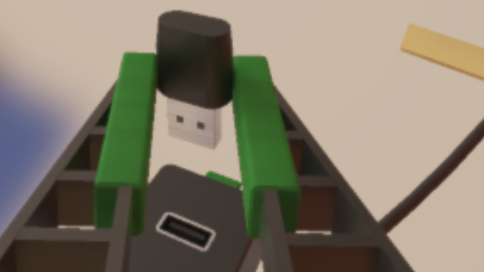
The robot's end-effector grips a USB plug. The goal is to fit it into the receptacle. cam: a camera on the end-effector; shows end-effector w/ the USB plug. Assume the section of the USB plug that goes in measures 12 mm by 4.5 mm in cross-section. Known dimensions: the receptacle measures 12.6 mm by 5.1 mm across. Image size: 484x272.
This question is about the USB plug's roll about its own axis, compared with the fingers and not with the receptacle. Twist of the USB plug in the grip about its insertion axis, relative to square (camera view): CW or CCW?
CW
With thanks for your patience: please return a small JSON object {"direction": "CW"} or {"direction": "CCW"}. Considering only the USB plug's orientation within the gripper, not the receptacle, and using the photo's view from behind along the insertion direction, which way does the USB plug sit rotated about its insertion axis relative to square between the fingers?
{"direction": "CW"}
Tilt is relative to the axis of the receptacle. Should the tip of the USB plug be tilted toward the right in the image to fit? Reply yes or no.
no
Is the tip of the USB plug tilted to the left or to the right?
The tip is tilted to the right.
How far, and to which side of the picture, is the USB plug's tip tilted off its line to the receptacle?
2.4° to the right
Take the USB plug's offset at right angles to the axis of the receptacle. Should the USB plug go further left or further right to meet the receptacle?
left
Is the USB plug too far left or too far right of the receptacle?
right
